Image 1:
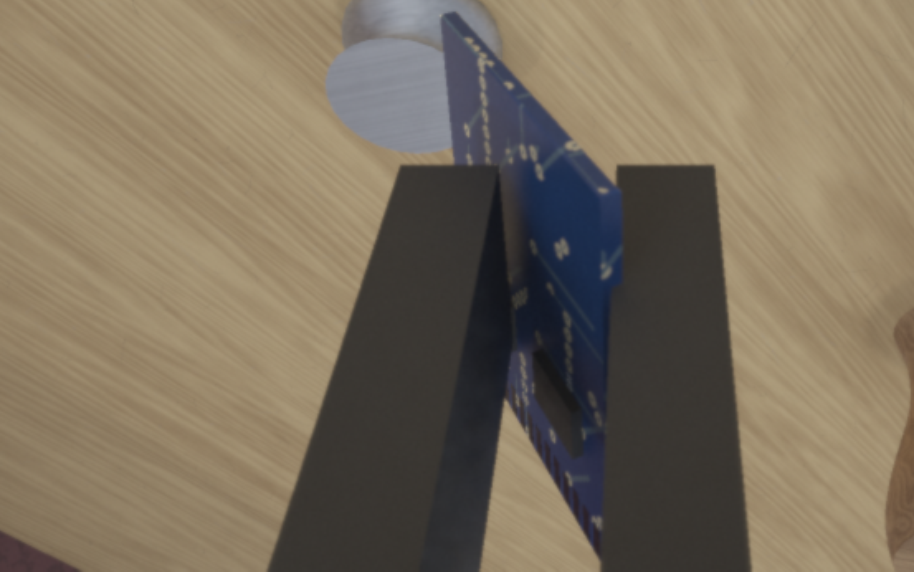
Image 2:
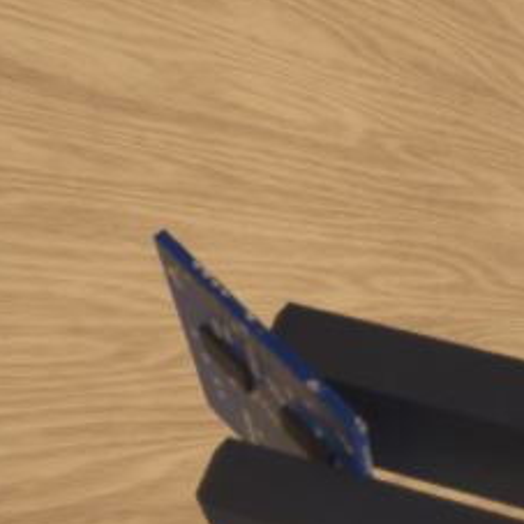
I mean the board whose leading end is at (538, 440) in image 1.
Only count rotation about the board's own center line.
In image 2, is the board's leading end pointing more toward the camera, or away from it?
Toward

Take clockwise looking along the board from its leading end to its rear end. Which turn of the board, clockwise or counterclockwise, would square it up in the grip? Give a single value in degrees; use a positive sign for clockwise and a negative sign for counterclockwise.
-28

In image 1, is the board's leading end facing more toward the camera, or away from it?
Away

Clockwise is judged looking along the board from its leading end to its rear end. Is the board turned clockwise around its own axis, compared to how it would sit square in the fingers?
Yes

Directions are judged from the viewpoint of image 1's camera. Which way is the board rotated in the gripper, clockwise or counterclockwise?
Counterclockwise

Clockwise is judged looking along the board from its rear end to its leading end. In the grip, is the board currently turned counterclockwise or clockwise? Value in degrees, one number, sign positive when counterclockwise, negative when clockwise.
28
